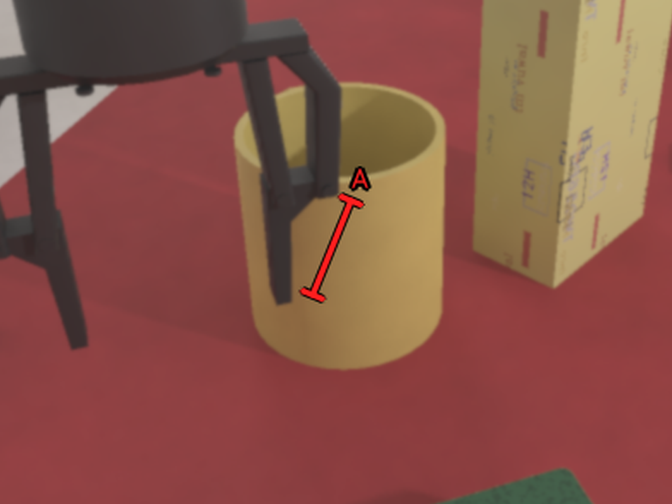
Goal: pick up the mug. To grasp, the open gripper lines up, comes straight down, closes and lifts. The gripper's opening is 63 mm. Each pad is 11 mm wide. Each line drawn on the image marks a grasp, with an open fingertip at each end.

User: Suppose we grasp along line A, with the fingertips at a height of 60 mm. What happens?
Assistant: It's held firmly, and lifts cleanly.
